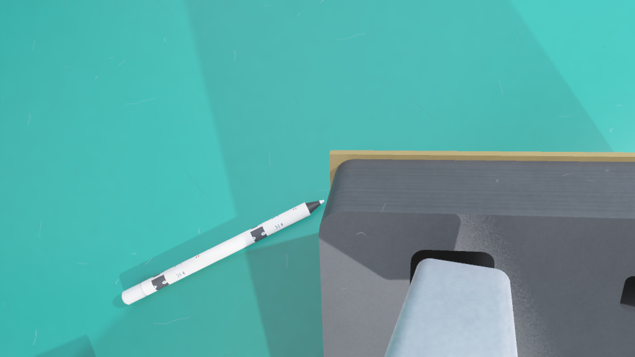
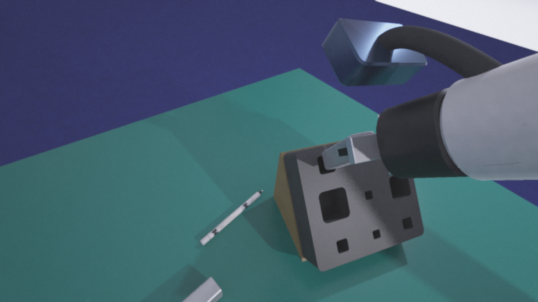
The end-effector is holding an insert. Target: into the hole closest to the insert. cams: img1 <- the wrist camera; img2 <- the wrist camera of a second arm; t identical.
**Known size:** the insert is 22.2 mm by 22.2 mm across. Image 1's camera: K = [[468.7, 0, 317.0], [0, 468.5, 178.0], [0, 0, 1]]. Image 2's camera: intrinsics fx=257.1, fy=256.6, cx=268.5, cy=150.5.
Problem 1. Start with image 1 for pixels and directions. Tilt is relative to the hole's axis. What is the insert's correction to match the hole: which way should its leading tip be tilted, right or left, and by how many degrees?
Left, 9 degrees
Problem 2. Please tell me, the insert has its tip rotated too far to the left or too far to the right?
Too far to the right.
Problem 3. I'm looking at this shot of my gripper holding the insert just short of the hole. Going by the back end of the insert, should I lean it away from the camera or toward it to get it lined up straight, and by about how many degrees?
Away from the camera, 11°
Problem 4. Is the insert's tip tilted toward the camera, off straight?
No.
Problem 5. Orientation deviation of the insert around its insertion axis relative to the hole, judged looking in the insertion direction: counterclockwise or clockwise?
clockwise
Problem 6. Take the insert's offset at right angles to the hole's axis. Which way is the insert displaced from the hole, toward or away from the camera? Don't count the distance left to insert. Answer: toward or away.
toward
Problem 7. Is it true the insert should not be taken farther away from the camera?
No
